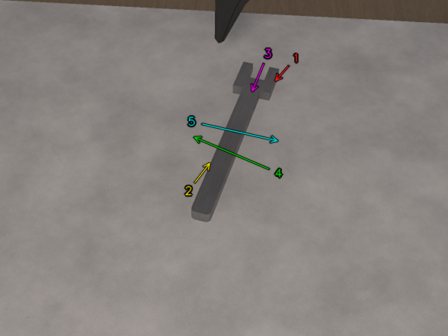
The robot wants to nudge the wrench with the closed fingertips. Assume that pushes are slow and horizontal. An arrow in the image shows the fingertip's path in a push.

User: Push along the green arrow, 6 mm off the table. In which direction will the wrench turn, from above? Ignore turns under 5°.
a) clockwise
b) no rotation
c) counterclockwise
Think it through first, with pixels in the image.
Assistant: The push goes from (268, 168) to (194, 137).
In the image, it goes mostly left.
The center of mass is at (236, 128).
The push's line passes below the center of mass.
Pushing left, below the center of mass, turns it clockwise.
Answer: a
